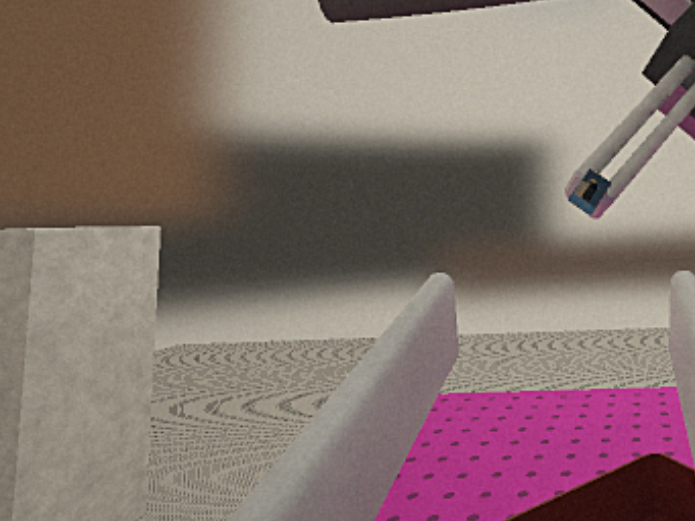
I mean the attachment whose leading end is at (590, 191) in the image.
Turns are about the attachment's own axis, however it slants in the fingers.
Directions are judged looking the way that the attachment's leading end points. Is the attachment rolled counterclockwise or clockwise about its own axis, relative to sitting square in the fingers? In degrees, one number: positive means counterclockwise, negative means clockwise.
-7
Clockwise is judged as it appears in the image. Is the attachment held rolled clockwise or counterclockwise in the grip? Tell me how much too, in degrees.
counterclockwise, 7°
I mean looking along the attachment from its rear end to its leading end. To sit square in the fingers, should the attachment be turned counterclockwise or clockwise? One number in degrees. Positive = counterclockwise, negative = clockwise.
7
